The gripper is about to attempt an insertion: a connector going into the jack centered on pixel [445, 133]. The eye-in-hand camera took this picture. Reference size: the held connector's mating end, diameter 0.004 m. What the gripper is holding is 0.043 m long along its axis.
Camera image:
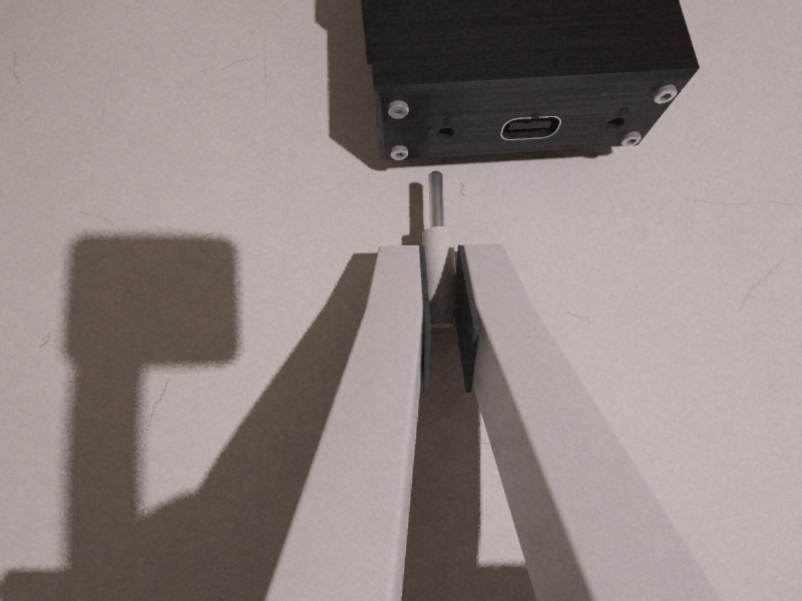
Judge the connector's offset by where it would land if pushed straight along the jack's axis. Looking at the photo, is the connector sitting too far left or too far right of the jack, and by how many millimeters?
Too far left, 3.8 mm
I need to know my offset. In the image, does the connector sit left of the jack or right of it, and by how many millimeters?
Left of it, 3.8 mm
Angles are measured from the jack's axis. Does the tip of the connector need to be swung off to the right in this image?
No.
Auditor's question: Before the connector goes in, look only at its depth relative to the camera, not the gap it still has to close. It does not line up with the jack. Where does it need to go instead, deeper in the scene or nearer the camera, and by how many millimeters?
Nearer the camera, 8.3 mm
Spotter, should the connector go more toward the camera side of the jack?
Yes
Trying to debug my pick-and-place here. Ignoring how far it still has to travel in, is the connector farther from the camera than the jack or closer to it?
Farther
